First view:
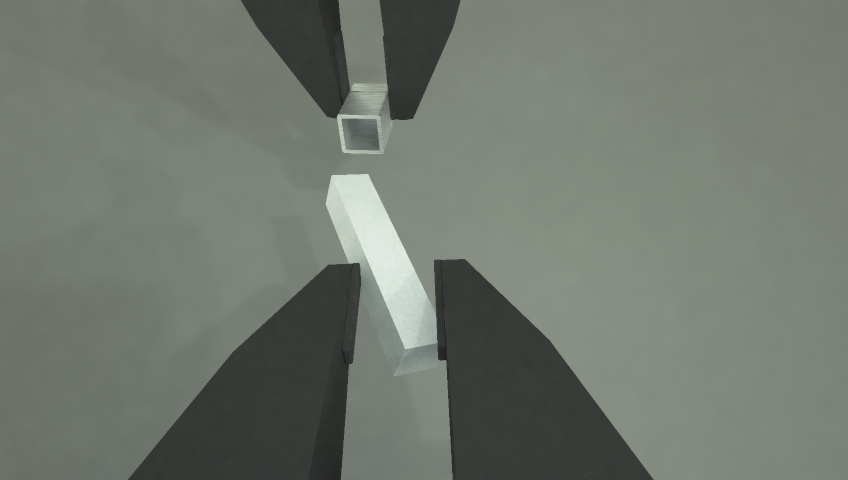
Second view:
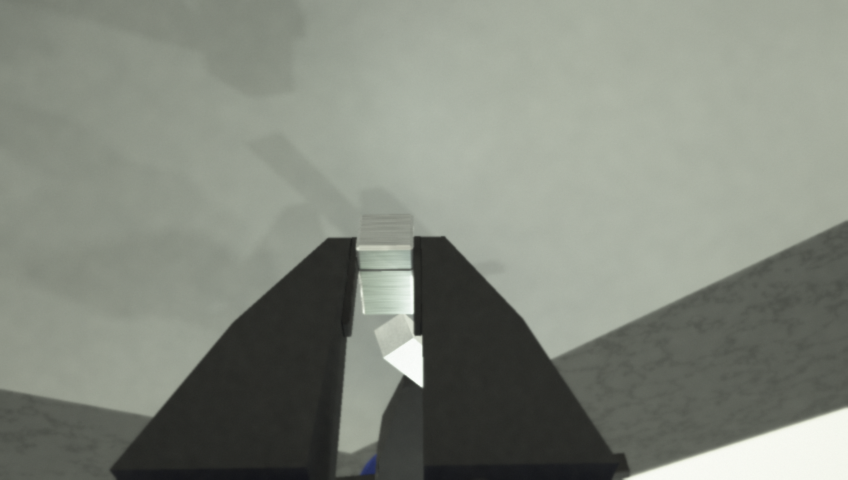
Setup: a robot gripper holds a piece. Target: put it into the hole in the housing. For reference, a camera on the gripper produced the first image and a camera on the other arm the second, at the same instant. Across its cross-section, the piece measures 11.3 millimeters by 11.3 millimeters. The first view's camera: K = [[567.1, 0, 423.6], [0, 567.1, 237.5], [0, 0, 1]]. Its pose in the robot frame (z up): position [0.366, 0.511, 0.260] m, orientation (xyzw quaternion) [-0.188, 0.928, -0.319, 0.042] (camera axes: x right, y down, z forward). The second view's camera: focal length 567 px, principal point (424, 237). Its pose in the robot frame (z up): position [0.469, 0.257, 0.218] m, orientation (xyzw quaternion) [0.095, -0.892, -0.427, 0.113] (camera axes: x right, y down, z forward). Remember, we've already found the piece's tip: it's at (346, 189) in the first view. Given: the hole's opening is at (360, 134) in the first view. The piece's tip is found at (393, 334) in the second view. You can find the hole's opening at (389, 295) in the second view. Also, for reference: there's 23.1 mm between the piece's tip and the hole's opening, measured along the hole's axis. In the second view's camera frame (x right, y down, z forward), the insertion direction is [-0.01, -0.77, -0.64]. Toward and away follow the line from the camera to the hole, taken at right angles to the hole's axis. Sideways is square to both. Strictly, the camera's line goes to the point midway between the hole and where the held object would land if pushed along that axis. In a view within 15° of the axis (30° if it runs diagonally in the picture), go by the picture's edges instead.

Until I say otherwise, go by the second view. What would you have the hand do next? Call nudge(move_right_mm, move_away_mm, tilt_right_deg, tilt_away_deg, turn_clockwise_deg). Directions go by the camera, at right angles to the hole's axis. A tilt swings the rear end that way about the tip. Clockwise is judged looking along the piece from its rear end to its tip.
nudge(-0.3, -5.5, -29, -9, -18)
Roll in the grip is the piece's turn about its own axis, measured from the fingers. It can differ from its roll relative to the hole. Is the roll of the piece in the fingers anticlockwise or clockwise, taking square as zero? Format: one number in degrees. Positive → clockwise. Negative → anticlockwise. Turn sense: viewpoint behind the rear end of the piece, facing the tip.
19
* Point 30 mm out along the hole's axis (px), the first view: (339, 187)
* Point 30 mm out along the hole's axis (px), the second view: (394, 362)
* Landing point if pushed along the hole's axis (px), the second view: (389, 281)
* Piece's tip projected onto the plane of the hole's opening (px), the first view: (362, 149)
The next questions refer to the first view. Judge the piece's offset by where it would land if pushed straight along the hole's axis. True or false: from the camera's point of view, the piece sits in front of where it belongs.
False
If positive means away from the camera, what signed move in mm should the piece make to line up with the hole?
-5 mm
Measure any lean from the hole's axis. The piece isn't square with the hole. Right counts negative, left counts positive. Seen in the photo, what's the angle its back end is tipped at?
-30°
